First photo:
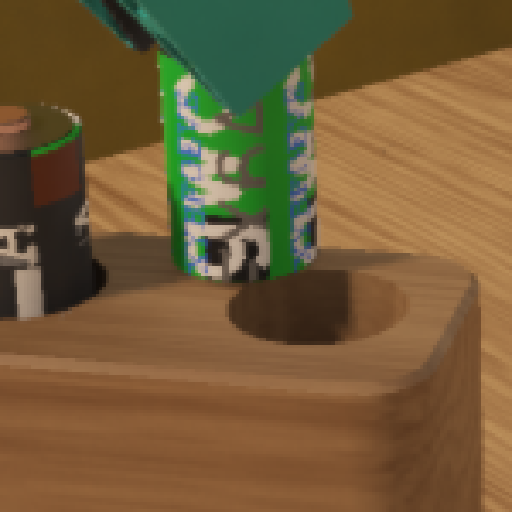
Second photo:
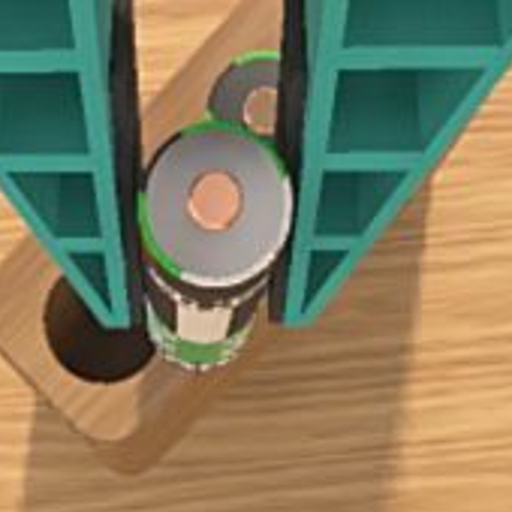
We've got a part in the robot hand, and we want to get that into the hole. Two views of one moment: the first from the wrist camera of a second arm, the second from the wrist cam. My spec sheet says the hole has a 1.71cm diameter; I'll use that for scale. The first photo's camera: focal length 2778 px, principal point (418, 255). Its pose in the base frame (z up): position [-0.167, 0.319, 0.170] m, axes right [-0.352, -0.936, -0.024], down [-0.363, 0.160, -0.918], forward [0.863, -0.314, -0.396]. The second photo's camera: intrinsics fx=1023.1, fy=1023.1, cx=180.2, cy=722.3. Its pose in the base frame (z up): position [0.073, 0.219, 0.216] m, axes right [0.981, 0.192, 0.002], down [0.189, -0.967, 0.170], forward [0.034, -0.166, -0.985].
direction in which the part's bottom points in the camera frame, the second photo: [-0.01, -0.18, 0.98]
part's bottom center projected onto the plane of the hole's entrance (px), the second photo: (198, 319)
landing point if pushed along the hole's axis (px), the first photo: (245, 259)
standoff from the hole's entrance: 0 mm
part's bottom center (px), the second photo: (199, 318)
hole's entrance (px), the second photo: (103, 321)
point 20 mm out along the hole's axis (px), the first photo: (309, 104)
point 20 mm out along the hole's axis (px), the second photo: (91, 286)
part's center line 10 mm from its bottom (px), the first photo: (240, 159)
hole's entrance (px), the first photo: (318, 306)
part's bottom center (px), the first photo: (245, 256)
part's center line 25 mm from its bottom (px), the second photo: (205, 273)
